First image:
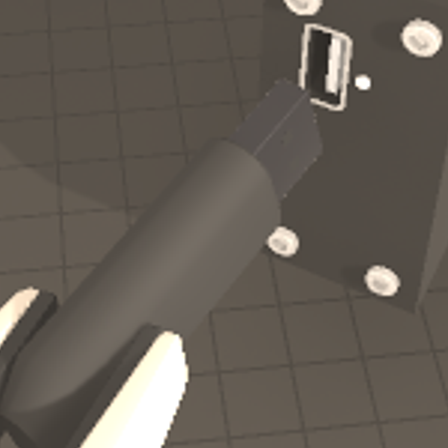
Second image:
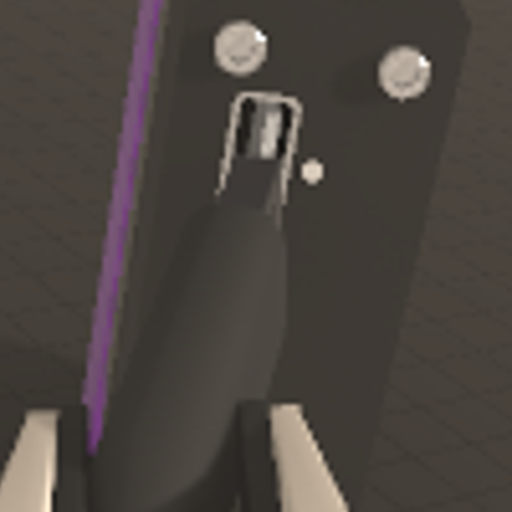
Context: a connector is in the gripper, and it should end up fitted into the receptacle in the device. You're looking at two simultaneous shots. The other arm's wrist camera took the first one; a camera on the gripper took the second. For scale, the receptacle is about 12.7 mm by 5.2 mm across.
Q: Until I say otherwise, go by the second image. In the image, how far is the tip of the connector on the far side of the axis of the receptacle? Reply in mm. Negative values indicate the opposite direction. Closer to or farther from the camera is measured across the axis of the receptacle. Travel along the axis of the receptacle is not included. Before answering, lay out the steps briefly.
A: The second image: tip at [258, 210], receptacle at [257, 162]
The first image: tip at [303, 113], receptacle at [324, 67]
Let g be the gap along the axis, d the offset away from the second image's camera, and s the offset to the right in the second image
s ≈ -0.6 mm
In the second image it looks 4.5 mm out along the axis: 0.37 g + 0.93 d = 4.5
In the first image it looks 6.5 mm out along the axis: 0.74 g + 0.55 d - 0.39 s = 6.5
Solving: g = 6.9 mm, d = 2.1 mm
So: 2.1
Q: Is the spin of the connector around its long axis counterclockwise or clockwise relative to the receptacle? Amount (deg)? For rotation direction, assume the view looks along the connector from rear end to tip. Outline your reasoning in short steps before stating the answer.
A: Across its tip, its midline runs from [234, 208] to [281, 212]
Matched to the receptacle, that would run from [235, 204] to [281, 215]
So it's rolled about 10° counterclockwise
So: Counterclockwise, 10 degrees
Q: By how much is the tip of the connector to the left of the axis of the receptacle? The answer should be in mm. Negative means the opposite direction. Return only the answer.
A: 0.6
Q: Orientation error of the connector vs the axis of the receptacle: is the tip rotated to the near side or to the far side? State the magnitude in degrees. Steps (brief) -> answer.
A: Tip at [258, 210]
30 mm back along its center line: [195, 395]
If it were straight, that would be at [278, 353]
The difference has a component of 36.4 px to the far side
At about 10.79 px/mm, that's 36.4 / 10.79 = 3.4 mm
Its rear end leans asin(3.4 / 30) = 7° that way, so its tip points to the near side
So: Near side, 7 degrees
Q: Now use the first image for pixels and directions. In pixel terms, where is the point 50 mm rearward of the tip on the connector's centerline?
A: [44, 418]
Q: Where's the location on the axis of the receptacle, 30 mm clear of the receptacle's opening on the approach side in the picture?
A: [223, 229]
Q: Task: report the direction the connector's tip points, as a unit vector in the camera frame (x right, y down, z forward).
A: [0.61, -0.65, 0.46]
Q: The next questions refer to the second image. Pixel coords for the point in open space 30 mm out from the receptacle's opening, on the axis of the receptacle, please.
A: [276, 293]
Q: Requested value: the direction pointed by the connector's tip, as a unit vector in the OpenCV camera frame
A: [0.17, -0.61, 0.77]
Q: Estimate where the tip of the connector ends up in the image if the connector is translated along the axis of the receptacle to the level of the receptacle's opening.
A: [254, 183]
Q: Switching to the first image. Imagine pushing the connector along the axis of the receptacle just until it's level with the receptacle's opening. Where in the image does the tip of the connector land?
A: [324, 79]
